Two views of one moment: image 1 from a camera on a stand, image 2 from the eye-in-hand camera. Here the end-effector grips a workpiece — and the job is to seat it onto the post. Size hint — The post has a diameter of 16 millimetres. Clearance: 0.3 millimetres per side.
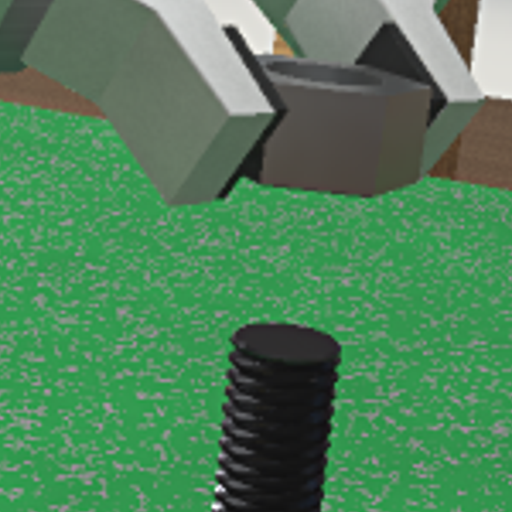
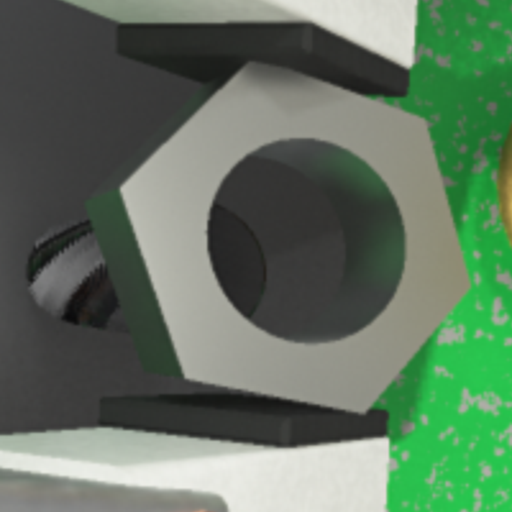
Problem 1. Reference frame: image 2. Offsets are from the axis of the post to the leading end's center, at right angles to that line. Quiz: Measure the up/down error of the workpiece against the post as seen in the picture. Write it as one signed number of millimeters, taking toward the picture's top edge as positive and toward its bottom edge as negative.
+2 mm
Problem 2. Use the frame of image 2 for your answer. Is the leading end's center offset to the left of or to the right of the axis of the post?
left
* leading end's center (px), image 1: (311, 171)
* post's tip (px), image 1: (286, 339)
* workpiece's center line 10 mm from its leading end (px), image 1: (320, 99)
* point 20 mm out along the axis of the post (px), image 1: (303, 199)
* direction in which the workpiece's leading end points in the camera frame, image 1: [-0.13, 0.96, 0.24]
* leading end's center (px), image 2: (257, 249)
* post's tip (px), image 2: (196, 271)
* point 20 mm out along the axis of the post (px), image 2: (255, 270)
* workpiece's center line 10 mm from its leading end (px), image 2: (296, 244)
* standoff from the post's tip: 24 mm
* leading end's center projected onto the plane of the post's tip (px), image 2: (187, 253)
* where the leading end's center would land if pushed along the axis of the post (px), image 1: (291, 335)
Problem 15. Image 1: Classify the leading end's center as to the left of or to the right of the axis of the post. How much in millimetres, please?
right, 1 mm
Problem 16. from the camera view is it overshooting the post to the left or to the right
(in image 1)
to the right
